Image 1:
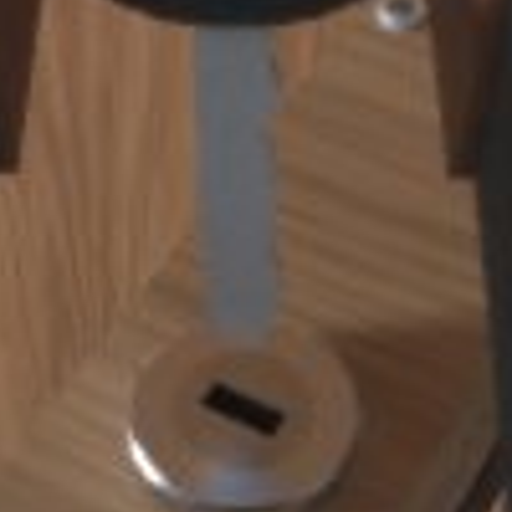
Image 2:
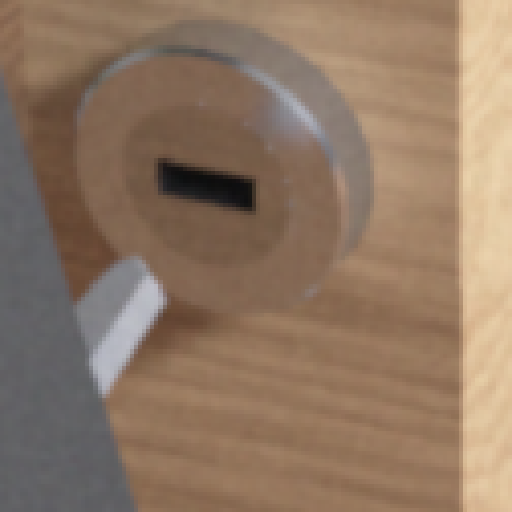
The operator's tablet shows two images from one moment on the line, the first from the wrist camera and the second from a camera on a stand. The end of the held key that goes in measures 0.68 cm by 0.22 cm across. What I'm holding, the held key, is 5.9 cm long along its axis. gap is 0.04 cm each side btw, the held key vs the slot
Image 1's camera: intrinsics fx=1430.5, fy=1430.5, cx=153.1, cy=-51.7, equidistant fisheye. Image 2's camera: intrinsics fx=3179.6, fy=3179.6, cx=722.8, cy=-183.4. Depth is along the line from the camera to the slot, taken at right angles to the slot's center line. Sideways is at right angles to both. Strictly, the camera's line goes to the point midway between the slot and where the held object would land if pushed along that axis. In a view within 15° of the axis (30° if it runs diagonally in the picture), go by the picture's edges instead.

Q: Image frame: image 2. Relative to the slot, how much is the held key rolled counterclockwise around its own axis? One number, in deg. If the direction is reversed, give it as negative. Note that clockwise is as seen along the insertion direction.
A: 29
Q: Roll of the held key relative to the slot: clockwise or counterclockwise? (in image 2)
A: counterclockwise
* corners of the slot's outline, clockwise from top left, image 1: [215, 380], [288, 415], [272, 439], [198, 404]
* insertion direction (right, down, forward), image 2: [0.31, -0.39, 0.87]
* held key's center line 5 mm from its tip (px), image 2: [103, 319]
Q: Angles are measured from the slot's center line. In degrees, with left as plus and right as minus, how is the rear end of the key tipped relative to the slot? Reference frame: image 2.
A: -6°
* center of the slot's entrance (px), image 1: [243, 409]
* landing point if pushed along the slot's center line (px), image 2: [207, 193]
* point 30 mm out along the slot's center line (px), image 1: [245, 190]
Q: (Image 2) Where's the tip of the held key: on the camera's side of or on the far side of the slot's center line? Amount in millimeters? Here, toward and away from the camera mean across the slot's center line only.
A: 0.5 mm to the far side
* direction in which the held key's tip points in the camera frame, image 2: [0.25, -0.48, 0.84]
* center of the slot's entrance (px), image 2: [206, 185]
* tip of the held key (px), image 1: [247, 336]
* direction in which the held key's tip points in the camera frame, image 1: [0.06, 0.84, 0.54]
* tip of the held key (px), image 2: [134, 272]
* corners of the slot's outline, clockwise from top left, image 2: [156, 157], [256, 177], [257, 214], [158, 193]
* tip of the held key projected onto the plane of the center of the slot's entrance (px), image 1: [246, 404]
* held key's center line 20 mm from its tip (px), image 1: [243, 157]
